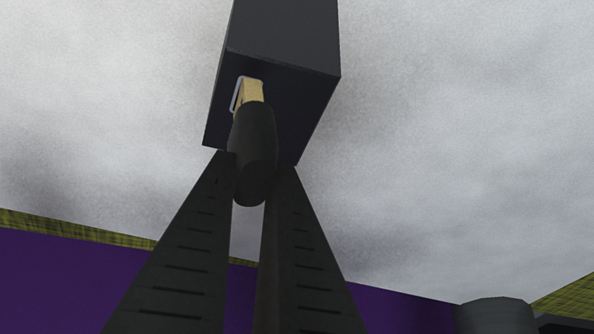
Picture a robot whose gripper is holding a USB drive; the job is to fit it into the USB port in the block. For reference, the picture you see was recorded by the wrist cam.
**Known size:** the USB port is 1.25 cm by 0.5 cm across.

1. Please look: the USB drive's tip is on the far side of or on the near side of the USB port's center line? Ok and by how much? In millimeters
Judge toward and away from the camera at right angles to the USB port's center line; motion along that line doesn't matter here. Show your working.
Tip at (247, 98), USB port at (245, 96)
Gap along the axis ≈ 7.0 mm
Pushed straight in, it lands at (249, 79)
Its miss has a component of 17.5 px to the near side
Scale that way ≈ 2.83 px/mm
Offset = 17.5 / 2.83 = 6.2 mm
Final answer: near side, 6.2 mm

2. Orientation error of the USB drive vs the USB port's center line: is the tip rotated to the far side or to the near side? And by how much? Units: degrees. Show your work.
If it were straight, the USB drive would be seen about 43° from end-on
It's seen about 37° from end-on
Its back end leans 43 - 37 = 6° to the near side, so its tip points to the far side
Final answer: far side, 6°

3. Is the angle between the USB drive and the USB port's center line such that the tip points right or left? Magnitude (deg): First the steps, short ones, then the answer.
Tip at (247, 98)
20 mm back along its center line: (251, 152)
If it were straight, that would be at (238, 158)
The difference has a component of 12.0 px right
At about 4.51 px/mm, that's 12.0 / 4.51 = 2.7 mm
Its back end leans asin(2.7 / 20) = 8° that way, so its tip points left
Final answer: left, 8°

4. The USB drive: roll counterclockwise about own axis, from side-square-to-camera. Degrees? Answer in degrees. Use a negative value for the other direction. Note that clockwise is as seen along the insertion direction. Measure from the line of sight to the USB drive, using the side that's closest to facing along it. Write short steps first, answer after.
Across its tip, its midline runs from (238, 96) to (255, 99)
Square to the camera, that would run from (238, 98) to (255, 97)
So it's rolled about 18° clockwise
Final answer: -18

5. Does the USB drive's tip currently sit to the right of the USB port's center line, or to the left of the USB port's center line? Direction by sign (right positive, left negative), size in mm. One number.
0.4

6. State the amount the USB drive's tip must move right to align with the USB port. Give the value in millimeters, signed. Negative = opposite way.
-0.4

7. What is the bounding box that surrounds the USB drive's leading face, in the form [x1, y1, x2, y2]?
[232, 76, 261, 117]

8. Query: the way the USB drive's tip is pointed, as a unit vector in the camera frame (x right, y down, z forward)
[-0.12, -0.70, 0.70]
